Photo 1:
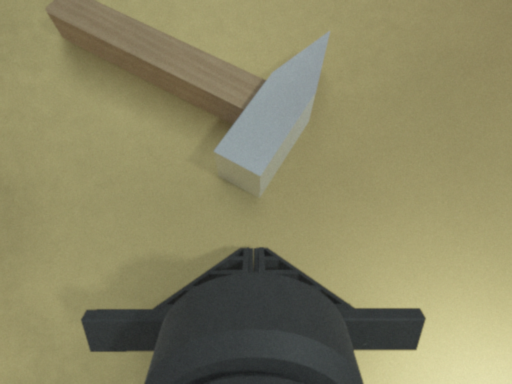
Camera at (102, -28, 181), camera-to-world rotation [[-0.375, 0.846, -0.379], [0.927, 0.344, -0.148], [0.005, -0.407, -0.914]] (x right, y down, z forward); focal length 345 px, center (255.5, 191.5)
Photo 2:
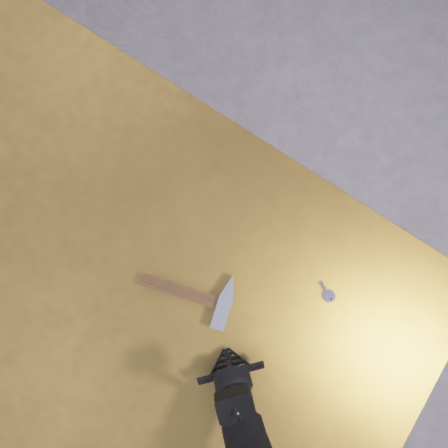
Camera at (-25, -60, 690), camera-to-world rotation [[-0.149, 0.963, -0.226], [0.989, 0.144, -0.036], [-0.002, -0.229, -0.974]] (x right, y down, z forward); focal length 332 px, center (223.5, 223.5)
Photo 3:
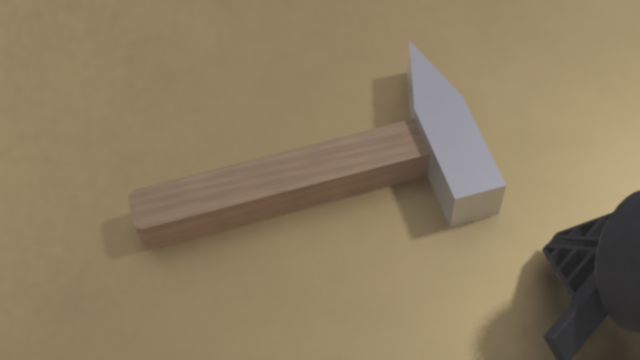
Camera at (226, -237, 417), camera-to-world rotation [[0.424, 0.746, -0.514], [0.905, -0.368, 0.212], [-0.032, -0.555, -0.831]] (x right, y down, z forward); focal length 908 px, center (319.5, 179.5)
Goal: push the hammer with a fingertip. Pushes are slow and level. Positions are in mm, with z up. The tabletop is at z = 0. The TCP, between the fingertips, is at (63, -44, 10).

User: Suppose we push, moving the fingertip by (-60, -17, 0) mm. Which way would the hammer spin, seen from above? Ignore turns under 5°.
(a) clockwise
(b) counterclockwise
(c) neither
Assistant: c

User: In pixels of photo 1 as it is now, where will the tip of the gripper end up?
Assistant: (265, 146)

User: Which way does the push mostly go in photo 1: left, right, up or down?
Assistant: up
